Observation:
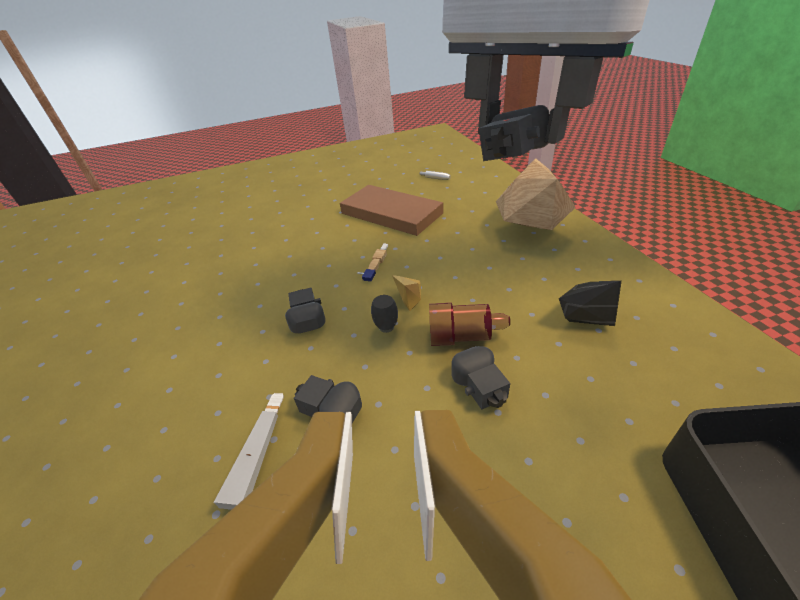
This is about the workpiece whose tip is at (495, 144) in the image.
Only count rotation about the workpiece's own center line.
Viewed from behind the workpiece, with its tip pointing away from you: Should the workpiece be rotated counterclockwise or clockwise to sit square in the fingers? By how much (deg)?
Counterclockwise, 16°
